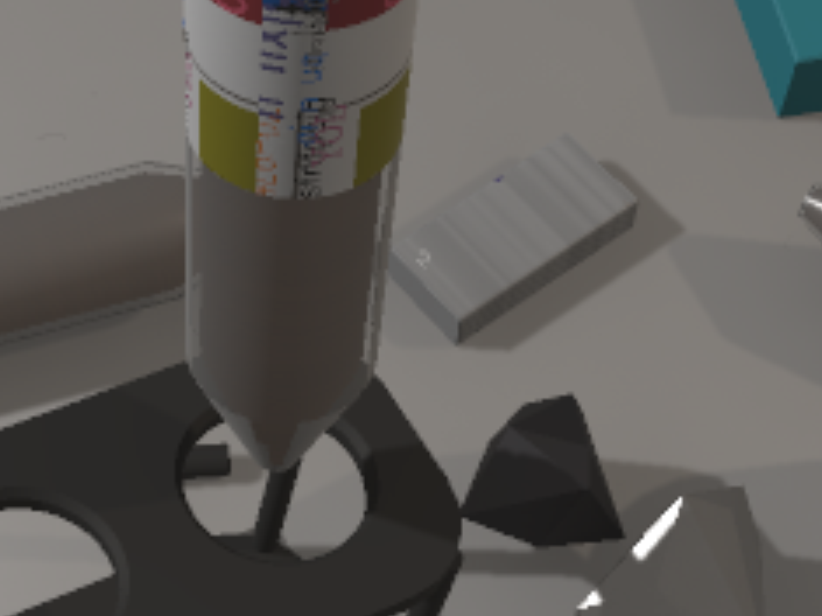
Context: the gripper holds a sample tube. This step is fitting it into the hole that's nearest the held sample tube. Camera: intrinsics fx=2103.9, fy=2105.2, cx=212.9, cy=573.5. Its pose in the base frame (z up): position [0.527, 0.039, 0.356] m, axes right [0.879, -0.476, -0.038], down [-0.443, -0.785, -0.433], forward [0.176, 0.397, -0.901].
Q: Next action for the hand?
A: Swing the sample tube's back end 7° right and 2° toward the camera, pivoting on its tip. Shift the sample tube 0.1 cm right. Then push it straight in.

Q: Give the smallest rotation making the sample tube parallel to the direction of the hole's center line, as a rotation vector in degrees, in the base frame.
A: [6, 4, -1]

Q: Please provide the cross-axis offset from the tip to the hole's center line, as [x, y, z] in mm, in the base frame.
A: [0.6, -1.0, -0.1]

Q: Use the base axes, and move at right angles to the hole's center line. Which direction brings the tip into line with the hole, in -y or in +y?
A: -y

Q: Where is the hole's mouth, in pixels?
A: (277, 476)

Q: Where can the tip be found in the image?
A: (275, 454)

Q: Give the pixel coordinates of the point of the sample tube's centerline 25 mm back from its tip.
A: (281, 346)

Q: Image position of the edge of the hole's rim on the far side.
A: (297, 402)

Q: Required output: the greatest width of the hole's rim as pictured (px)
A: 189

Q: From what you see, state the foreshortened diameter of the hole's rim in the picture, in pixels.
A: 155

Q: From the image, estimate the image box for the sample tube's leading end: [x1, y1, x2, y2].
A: [253, 436, 298, 472]

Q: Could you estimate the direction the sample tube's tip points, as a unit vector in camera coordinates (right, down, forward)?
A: [-0.01, 0.56, 0.83]

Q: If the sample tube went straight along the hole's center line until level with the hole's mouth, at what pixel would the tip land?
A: (270, 472)

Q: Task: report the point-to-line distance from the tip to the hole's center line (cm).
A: 0.1
